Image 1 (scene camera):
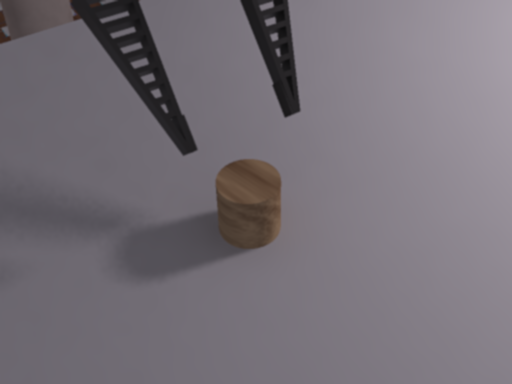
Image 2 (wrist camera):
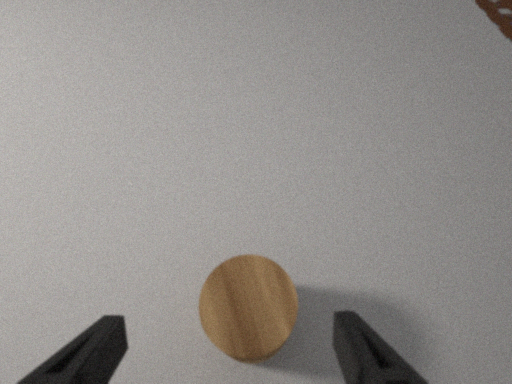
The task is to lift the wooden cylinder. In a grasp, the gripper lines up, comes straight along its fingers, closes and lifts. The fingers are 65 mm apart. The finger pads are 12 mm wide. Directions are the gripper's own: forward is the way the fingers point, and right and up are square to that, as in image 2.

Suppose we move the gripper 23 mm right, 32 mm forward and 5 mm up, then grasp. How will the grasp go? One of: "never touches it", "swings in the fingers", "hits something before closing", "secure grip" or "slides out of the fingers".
never touches it
